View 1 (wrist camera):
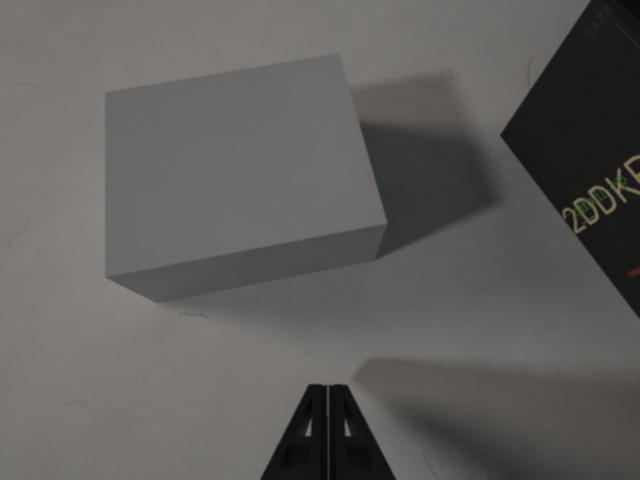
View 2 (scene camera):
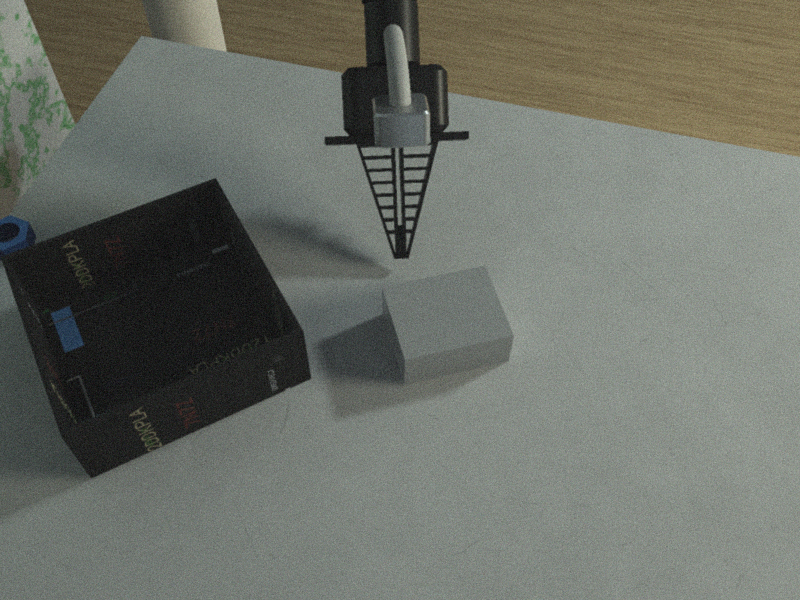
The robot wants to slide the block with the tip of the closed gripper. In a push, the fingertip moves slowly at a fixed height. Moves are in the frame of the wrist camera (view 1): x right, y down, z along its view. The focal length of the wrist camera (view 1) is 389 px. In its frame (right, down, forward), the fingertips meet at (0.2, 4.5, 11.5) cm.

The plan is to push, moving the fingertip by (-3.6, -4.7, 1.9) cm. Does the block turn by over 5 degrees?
Yes.

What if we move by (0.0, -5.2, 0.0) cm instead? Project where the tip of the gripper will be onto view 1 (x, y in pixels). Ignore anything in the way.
(328, 215)
